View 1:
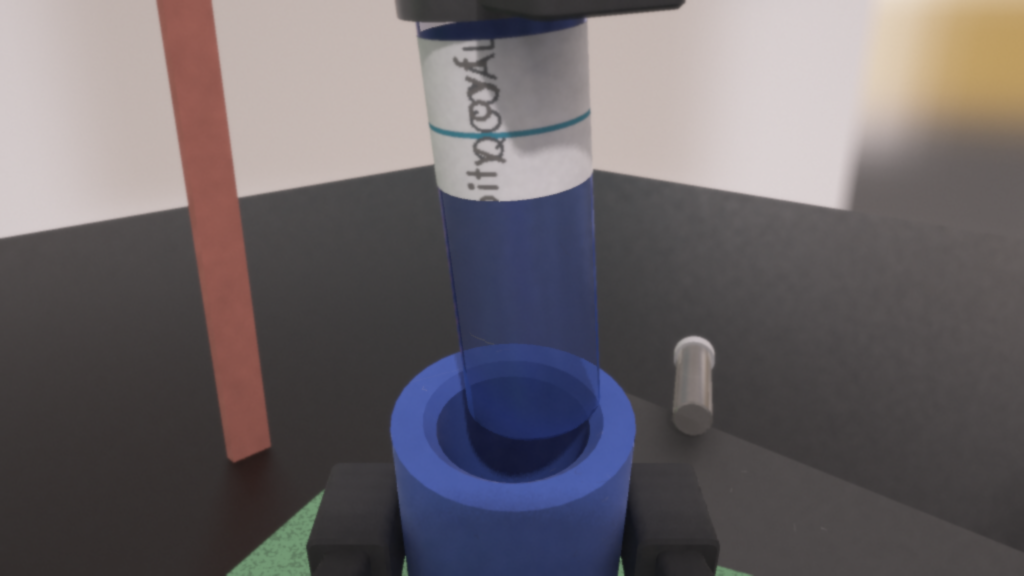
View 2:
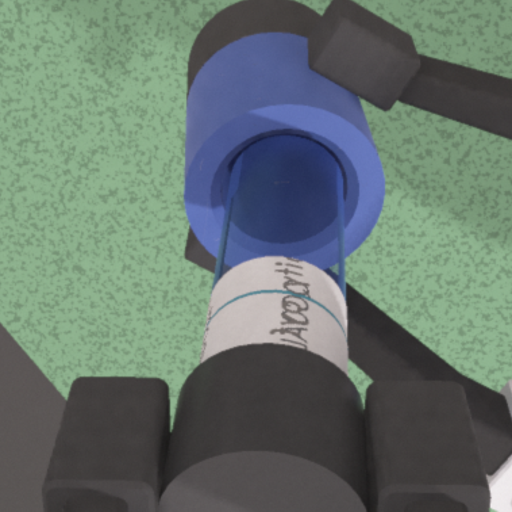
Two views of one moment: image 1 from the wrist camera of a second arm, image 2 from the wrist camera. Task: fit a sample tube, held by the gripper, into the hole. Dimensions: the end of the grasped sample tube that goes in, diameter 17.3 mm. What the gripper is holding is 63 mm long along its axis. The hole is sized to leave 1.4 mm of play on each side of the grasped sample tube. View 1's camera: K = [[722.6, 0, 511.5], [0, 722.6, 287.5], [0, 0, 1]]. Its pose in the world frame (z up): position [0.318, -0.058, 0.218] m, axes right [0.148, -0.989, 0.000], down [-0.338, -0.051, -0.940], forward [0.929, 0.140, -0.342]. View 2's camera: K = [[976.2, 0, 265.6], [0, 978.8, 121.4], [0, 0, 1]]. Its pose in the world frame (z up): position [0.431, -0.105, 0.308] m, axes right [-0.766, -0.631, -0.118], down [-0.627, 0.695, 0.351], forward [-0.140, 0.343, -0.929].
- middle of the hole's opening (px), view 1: (513, 415)
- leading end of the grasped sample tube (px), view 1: (534, 402)
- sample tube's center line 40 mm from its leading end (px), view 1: (507, 93)
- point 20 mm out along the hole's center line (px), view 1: (513, 284)
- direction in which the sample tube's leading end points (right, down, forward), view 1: [0.08, 0.89, 0.45]
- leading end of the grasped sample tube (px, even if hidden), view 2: (286, 181)
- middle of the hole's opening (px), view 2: (285, 195)
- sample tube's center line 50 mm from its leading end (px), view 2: (269, 424)
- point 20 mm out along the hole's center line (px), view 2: (296, 270)
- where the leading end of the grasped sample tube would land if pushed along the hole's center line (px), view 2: (286, 178)
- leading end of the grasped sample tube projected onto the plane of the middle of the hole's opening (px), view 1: (534, 408)
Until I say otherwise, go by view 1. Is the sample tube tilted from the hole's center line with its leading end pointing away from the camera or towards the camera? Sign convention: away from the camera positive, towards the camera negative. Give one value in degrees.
-5
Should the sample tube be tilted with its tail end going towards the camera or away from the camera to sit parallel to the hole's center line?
towards
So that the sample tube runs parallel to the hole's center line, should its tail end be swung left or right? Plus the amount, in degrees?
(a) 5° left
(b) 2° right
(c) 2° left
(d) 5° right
d
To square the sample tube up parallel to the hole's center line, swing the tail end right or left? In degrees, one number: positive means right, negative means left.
5
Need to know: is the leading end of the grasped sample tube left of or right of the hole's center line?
right
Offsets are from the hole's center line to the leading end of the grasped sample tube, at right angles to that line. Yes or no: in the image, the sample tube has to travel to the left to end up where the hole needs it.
Yes
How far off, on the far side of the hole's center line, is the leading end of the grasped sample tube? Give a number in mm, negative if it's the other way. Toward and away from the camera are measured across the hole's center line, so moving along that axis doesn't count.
1.5
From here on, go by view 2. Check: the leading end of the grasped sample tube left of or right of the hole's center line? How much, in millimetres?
right, 0.6 mm
